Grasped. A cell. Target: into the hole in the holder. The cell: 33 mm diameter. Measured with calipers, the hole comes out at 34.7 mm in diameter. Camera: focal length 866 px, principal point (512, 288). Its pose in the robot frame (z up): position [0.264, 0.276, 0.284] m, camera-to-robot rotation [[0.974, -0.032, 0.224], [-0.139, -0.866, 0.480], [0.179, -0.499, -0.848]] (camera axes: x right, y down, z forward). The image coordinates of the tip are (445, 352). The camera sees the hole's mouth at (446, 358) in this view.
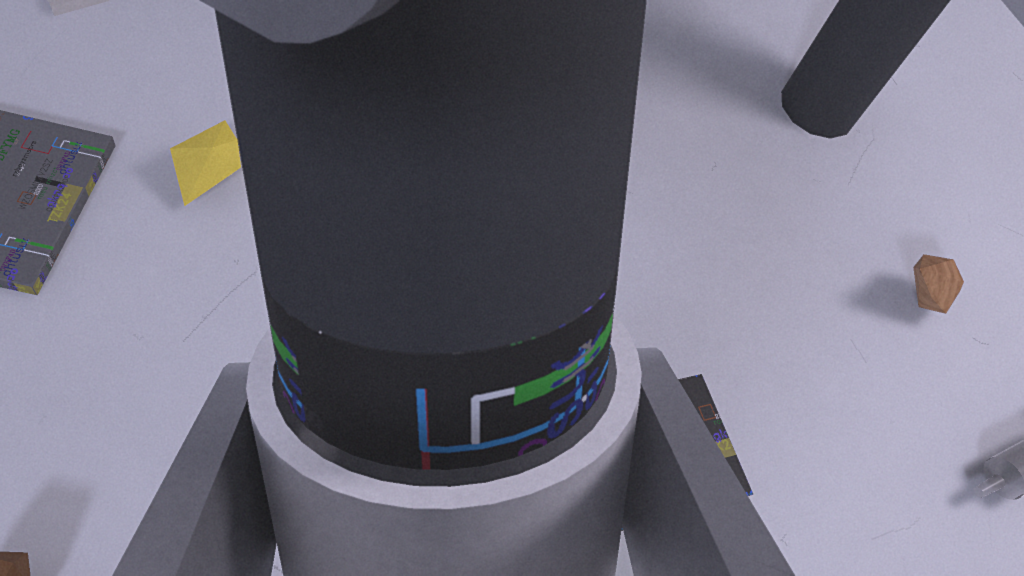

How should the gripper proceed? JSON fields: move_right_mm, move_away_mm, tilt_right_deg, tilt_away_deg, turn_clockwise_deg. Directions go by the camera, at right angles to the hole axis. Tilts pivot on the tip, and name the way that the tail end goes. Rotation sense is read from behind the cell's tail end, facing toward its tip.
{"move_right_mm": 0.1, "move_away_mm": 0.0, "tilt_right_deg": 0, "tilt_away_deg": 0, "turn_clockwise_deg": 0}

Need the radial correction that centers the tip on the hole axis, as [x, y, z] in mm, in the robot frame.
[0.1, 0.0, 0.0]

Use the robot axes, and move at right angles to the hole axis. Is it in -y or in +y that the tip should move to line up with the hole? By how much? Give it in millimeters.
0.0 mm

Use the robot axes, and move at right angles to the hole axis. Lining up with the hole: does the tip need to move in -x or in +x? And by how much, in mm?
0.1 mm +x

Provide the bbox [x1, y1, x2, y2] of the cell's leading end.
[279, 265, 607, 472]

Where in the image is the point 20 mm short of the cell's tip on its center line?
(439, 176)

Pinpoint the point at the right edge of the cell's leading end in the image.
(605, 346)

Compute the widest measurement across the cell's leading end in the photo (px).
329

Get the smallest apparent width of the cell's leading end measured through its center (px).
207

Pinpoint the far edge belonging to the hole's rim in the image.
(443, 266)

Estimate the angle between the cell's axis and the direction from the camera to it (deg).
51

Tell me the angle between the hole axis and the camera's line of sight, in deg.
51

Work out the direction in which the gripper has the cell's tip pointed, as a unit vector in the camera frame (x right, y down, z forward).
[-0.02, 0.82, 0.57]

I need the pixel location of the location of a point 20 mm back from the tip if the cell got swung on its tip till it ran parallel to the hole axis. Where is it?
(439, 176)

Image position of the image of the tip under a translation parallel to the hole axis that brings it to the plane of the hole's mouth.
(445, 358)
